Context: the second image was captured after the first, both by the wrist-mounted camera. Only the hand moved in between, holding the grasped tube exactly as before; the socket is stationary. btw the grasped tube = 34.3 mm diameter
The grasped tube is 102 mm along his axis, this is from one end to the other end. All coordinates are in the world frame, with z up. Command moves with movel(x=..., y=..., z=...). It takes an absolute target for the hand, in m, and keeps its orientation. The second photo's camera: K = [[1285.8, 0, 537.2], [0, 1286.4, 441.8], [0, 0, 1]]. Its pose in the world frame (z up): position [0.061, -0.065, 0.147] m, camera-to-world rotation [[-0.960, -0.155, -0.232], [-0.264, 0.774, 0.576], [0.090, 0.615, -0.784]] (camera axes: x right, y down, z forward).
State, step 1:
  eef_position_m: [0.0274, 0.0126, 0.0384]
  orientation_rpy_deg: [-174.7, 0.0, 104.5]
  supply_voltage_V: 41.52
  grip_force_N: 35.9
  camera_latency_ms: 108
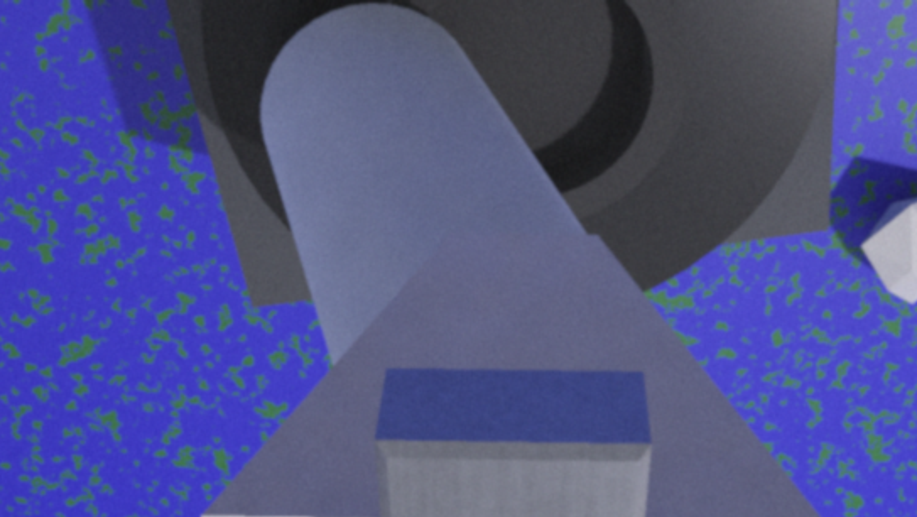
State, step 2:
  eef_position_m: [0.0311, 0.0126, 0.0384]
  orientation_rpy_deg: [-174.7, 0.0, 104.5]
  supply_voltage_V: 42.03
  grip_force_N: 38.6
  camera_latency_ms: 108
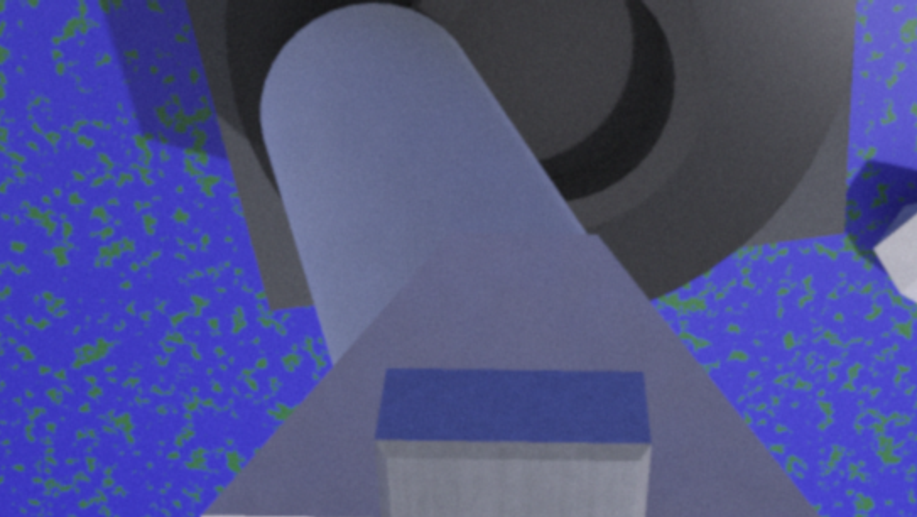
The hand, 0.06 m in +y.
movel(x=0.0311, y=0.0726, z=0.0384)
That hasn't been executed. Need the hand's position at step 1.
[0.0274, 0.0126, 0.0384]
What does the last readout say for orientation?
[-174.7, 0.0, 104.5]
